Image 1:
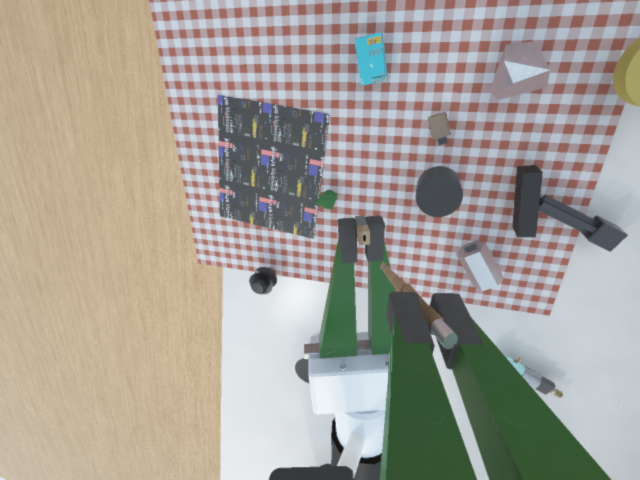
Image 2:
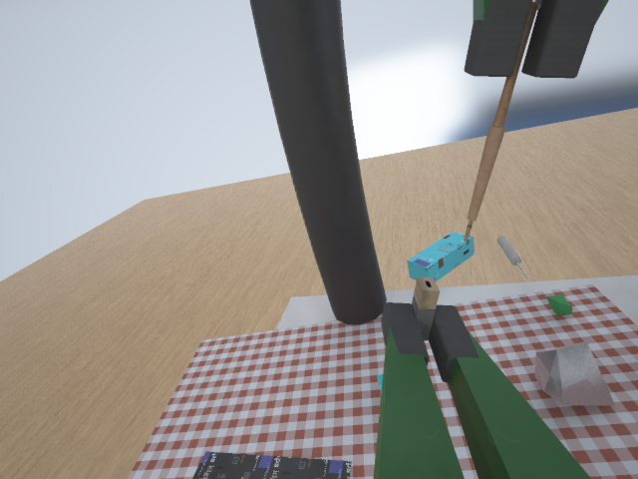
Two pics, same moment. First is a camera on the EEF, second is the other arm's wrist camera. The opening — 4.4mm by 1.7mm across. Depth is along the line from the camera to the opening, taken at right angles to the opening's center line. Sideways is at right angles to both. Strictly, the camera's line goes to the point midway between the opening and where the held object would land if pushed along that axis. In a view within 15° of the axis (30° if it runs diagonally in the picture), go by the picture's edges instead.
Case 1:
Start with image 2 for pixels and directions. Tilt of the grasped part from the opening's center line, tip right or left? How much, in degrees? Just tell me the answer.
Left, 1 degree

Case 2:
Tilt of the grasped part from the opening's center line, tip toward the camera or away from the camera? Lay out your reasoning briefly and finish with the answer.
If it were straight, the grasped part would be seen about 66° from end-on
It's seen about 80° from end-on
Its rear end leans 80 - 66 = 14° away from the camera, so its tip points toward the camera
Answer: Toward

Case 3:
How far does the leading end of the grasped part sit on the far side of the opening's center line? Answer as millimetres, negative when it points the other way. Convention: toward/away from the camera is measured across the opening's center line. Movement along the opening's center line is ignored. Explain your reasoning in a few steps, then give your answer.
Image 2: tip at (465, 240), opening at (428, 284)
Image 1: tip at (382, 265), opening at (364, 238)
Let g be the gap along the axis, d the offset away from image 2's camera, and s the offset to the right in image 2
s ≈ 8.6 mm
In image 2 it looks 16.8 mm out along the axis: 0.85 g + 0.52 d - 0.02 s = 16.8
In image 1 it looks 16.8 mm out along the axis: 0.46 g - 0.71 d + 0.53 s = 16.8
Solving: g = 21.9 mm, d = -3.1 mm
Answer: -3.1
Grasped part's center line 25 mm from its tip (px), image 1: (397, 281)
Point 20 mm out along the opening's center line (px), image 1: (369, 254)
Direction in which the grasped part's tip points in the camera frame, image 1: [-0.12, -0.25, 0.96]
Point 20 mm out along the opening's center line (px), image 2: (438, 236)
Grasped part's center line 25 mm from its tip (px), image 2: (486, 164)
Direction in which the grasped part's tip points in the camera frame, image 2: [-0.16, 0.95, 0.26]
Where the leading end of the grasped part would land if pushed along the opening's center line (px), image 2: (451, 294)
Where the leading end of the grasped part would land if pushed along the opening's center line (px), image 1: (375, 246)

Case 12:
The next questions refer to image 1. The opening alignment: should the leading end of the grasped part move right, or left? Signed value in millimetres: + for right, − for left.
-4.9

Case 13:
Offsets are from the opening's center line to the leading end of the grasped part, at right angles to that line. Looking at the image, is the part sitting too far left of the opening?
No
